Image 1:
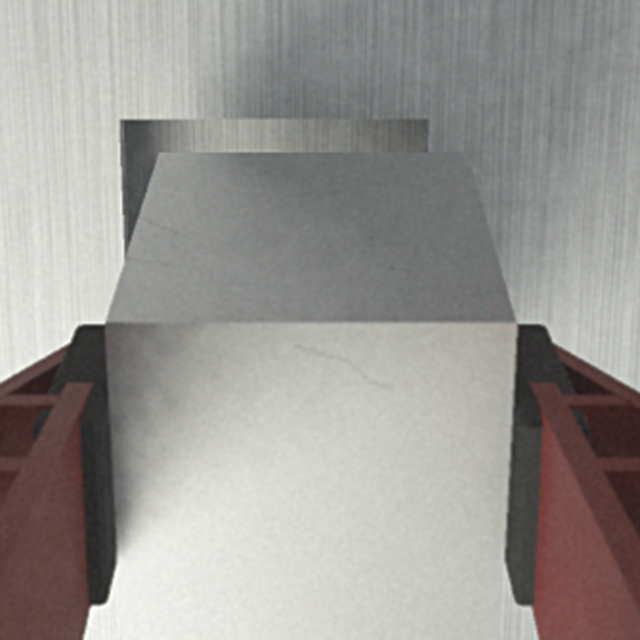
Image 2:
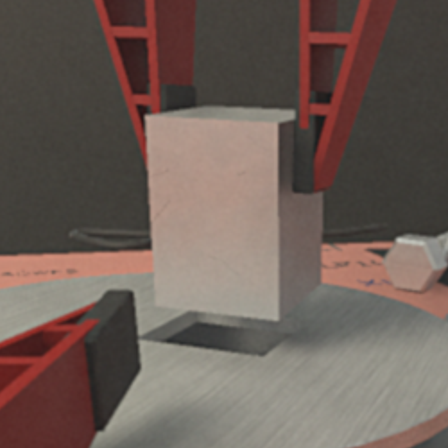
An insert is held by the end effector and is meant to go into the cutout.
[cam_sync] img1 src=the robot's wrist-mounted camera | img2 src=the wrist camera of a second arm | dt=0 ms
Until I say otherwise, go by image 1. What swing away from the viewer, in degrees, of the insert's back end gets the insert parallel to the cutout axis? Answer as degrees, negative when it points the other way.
-4
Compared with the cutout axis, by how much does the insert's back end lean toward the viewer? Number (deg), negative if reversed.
-4
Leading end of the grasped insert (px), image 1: (313, 294)
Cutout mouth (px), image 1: (275, 266)
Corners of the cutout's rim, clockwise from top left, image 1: (118, 119), (428, 119), (421, 405), (130, 405)
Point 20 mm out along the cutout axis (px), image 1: (271, 318)
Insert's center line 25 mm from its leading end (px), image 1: (312, 383)
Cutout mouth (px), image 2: (227, 329)
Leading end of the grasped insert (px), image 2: (242, 294)
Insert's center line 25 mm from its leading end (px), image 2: (241, 207)
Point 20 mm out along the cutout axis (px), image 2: (227, 261)
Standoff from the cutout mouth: 11 mm
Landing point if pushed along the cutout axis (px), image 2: (242, 331)
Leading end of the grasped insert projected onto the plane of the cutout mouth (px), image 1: (313, 267)
